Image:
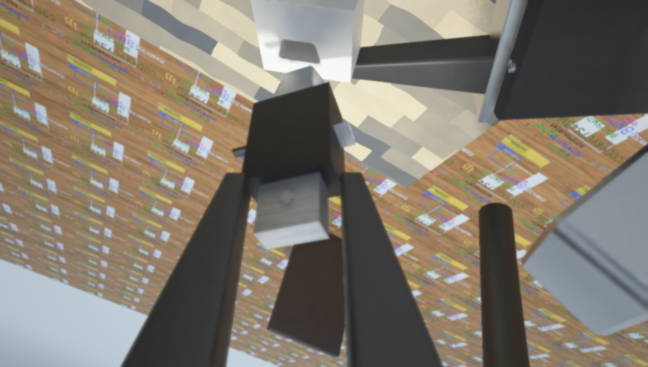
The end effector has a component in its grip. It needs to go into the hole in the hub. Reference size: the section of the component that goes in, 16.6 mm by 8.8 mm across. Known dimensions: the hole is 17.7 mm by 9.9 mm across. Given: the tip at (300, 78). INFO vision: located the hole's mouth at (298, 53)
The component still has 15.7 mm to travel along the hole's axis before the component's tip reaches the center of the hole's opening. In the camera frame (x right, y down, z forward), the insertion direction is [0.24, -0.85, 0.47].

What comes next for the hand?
Swing the component's rear end 10° left and 14° farther from the camera, pivoting on its tip. Turn it 18° clockwise, as seen from its rear end. Shift the component 4.3 mm left and 4.0 mm farther from the camera. Then slide it straight in.
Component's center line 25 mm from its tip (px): (297, 123)
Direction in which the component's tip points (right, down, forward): [0.01, -0.77, 0.63]
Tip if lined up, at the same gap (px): (287, 81)
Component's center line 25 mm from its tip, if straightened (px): (281, 130)
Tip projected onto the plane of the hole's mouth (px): (311, 50)
